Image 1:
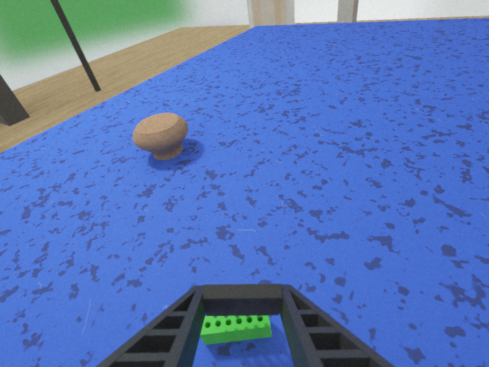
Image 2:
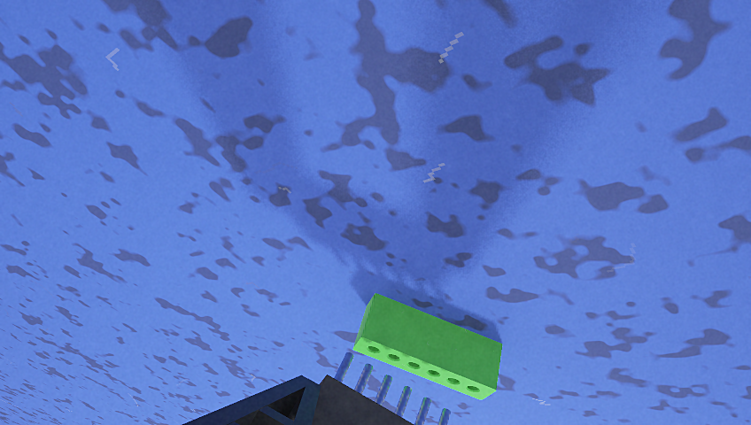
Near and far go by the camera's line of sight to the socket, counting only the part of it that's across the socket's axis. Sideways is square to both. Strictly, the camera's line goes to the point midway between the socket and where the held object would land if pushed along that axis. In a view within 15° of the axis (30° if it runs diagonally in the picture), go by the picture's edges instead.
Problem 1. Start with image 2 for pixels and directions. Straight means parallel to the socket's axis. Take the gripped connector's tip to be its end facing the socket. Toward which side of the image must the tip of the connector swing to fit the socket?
Left

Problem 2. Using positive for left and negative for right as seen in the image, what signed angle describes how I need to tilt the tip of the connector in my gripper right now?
6°

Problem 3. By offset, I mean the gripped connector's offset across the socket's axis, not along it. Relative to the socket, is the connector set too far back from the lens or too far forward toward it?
Too far forward toward the lens, 1.5 mm.

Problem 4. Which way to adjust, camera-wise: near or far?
Far.

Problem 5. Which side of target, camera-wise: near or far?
Near.

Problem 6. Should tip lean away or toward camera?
toward

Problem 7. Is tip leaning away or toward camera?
away

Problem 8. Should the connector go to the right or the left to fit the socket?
It should go to the right.

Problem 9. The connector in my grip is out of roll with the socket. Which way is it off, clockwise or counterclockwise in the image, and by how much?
Clockwise, by 3°.
